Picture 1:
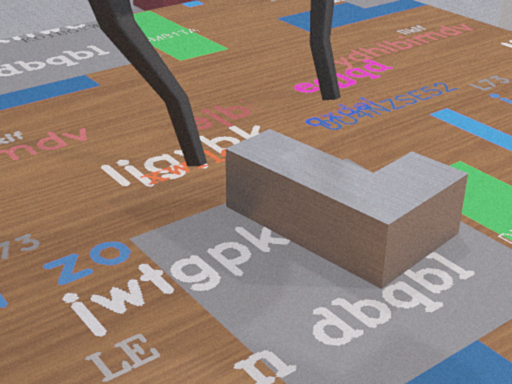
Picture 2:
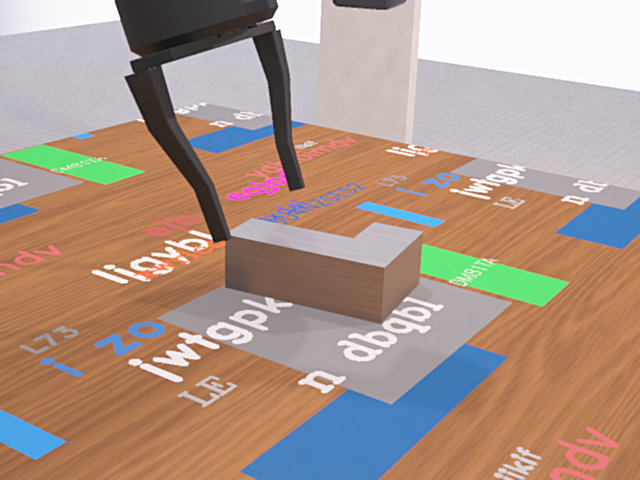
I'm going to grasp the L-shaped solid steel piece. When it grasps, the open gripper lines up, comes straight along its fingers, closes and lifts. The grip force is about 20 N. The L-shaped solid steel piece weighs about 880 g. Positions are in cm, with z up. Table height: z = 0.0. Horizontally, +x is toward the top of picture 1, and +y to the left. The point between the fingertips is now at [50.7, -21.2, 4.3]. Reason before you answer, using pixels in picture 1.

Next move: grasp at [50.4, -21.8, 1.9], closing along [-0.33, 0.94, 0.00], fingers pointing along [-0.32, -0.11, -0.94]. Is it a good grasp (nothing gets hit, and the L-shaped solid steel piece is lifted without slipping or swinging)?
Open fingertips: [189, 193] and [367, 164]
Their height above the table: 1.9 cm
Way in: clear.
The fingers overlap it by 1.5 cm from their tips.
Width at the pads: 3.8 cm
Once gripped, the pads press on it about 25° from head-on.
Weight: about 880 g
Center of mass: [343, 202]
That's more twist than the pads can resist.
Answer: No
